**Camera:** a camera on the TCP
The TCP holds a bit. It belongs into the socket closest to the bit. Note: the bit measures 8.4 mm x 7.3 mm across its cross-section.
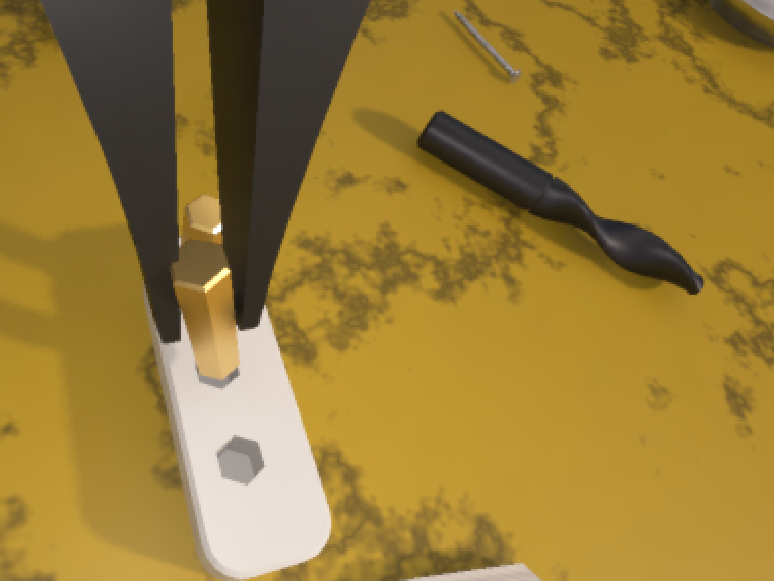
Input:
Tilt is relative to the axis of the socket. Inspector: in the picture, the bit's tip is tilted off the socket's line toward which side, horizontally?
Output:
Right
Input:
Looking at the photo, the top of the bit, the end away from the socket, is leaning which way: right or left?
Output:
left
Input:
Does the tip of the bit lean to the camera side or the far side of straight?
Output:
It leans to the far side, by 5°.
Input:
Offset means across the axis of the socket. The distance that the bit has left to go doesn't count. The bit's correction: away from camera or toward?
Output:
Away from the camera.
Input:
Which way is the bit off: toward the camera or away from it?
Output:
Toward the camera, 0.7 mm.
